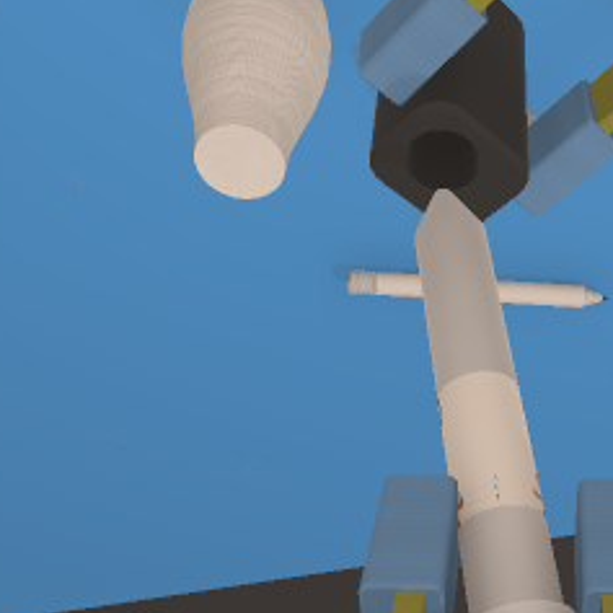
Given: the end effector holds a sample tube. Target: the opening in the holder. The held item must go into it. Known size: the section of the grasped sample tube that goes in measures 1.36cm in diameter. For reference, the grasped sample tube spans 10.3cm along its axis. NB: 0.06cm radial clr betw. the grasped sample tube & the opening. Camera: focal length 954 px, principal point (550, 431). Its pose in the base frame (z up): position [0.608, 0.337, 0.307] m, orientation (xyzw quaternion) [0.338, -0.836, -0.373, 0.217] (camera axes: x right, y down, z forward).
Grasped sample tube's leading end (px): (443, 195)
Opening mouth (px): (442, 161)
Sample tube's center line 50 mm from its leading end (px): (478, 393)
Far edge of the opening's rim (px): (441, 190)
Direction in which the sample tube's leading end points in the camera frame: [-0.18, -0.80, 0.57]
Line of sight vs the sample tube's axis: 40.5°
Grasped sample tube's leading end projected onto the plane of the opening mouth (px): (444, 172)
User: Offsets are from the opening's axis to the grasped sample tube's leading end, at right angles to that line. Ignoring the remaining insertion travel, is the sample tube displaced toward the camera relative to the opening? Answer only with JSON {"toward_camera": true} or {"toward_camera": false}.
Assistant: {"toward_camera": false}
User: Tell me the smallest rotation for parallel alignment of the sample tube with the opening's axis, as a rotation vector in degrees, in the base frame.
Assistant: [-6, 6, -1]
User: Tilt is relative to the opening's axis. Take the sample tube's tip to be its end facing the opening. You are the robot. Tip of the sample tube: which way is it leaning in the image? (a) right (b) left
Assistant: b
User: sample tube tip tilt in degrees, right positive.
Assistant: -8.5
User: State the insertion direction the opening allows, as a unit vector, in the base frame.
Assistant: [-0.01, -0.09, -1.00]
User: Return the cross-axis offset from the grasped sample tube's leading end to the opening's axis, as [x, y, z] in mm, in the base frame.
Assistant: [2.1, -1.9, 0.2]
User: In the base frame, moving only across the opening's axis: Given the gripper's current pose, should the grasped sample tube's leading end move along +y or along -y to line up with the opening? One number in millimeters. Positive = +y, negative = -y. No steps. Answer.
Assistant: -2
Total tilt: 8.6°
